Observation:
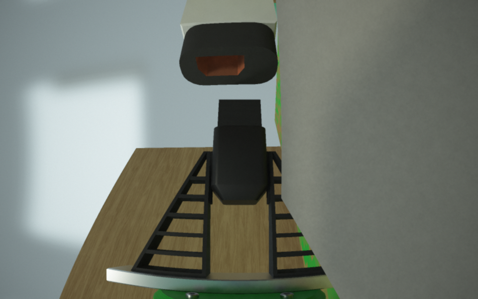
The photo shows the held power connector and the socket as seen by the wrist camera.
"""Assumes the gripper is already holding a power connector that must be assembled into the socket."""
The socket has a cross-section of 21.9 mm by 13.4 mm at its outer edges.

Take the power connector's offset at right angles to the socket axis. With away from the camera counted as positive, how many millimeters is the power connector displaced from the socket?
24.5 mm
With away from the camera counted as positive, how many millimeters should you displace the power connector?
-24.5 mm
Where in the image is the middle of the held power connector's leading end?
x=239, y=106
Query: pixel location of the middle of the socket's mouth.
x=220, y=66
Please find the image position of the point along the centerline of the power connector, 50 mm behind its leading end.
x=239, y=199
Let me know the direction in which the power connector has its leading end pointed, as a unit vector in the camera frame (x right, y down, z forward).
[0.00, -0.91, 0.42]
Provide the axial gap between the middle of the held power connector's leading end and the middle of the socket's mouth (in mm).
5.7 mm
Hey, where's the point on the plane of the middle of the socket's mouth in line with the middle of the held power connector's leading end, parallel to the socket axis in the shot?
x=239, y=97
